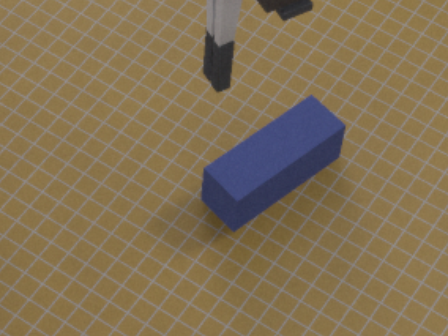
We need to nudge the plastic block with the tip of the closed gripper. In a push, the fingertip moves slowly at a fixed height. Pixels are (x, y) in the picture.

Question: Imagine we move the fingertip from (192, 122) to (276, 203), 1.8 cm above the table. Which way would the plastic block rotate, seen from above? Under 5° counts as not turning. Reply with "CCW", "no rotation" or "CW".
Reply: CCW
